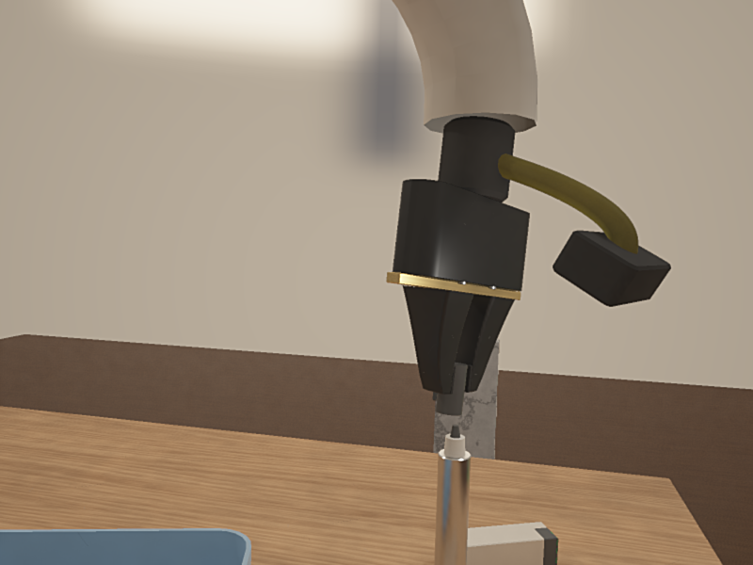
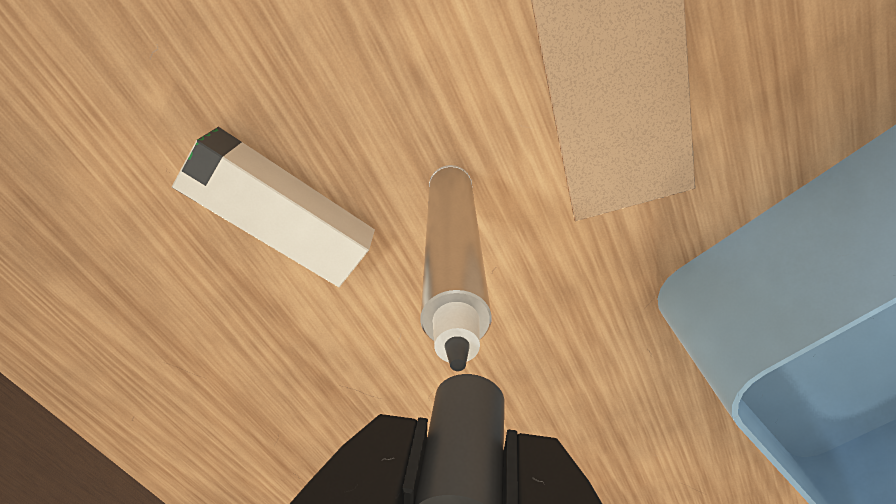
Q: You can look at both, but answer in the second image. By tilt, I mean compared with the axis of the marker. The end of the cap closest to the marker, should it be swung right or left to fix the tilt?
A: It should be swung left.
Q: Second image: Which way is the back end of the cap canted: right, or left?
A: It's canted left.
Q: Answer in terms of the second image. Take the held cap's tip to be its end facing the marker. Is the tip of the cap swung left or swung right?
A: It's swung right.
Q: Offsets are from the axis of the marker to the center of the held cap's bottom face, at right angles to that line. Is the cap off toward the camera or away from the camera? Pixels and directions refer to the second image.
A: away from the camera
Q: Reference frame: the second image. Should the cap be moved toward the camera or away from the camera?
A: toward the camera
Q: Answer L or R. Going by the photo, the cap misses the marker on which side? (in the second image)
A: R
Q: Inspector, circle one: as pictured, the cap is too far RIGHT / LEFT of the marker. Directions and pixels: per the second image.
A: Right
